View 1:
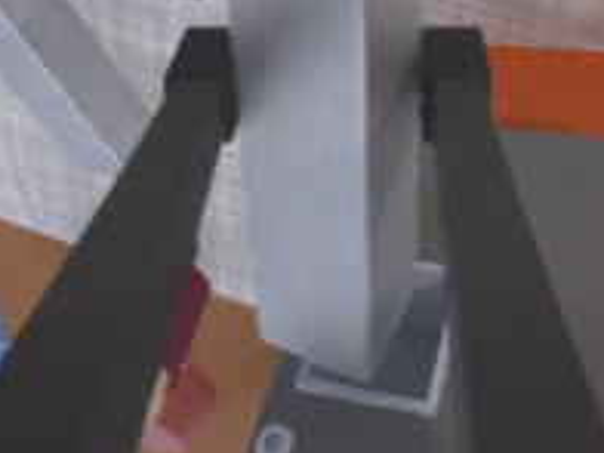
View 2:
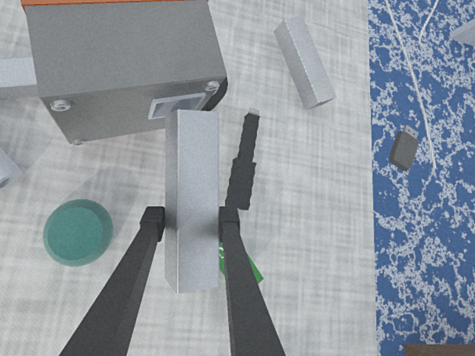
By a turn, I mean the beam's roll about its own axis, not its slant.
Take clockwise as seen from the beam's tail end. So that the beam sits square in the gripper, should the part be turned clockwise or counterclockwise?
counterclockwise

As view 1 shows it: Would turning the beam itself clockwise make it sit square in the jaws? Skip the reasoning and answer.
no

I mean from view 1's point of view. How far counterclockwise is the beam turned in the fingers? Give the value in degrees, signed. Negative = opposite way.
-23
